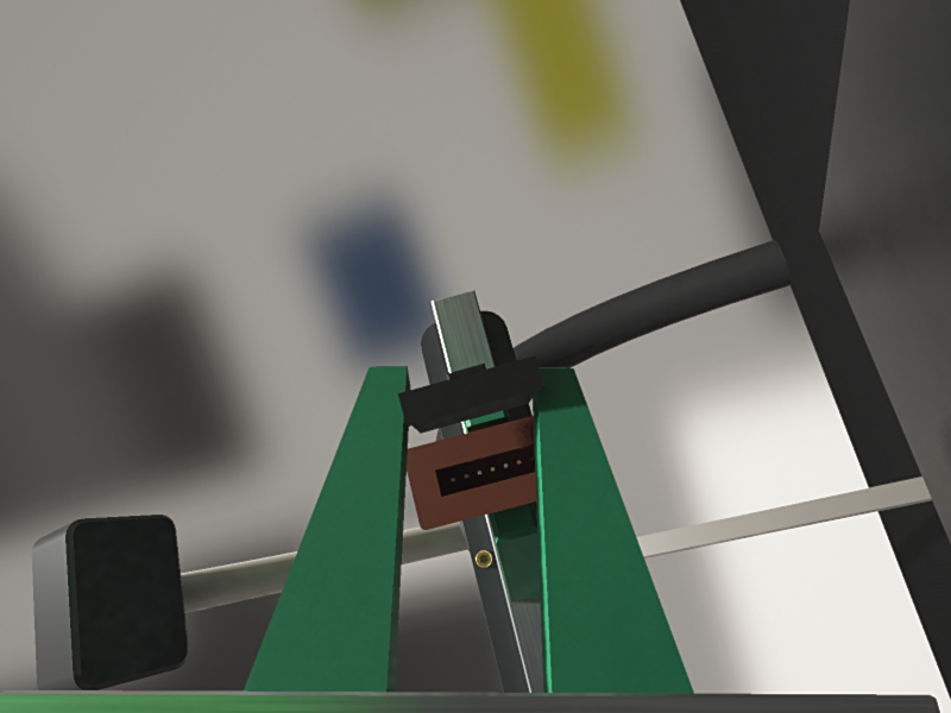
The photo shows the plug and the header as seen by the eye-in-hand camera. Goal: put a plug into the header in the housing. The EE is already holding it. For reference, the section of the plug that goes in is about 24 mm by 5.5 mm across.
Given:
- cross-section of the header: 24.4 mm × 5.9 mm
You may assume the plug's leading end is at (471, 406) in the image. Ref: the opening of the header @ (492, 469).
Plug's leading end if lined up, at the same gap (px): (492, 468)

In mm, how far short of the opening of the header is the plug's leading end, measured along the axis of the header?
Hard to tell when looking along the axis: about 0 to 13 mm. A look from the side would settle it.

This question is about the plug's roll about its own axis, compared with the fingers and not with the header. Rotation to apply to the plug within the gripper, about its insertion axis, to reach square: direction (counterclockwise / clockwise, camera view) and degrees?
clockwise, 16°

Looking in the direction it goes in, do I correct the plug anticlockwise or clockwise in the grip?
clockwise

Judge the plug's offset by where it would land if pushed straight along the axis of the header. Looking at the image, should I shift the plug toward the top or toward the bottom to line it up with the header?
Shift it toward the bottom of the image.

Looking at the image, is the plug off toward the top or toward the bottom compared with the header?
It's off toward the top of the image.

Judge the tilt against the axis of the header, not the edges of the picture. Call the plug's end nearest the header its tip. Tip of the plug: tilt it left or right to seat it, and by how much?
Right by 2°

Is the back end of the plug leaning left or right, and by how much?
Right, 2°
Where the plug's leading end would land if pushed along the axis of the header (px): (472, 408)
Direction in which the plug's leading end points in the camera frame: [-0.01, 0.18, 0.98]
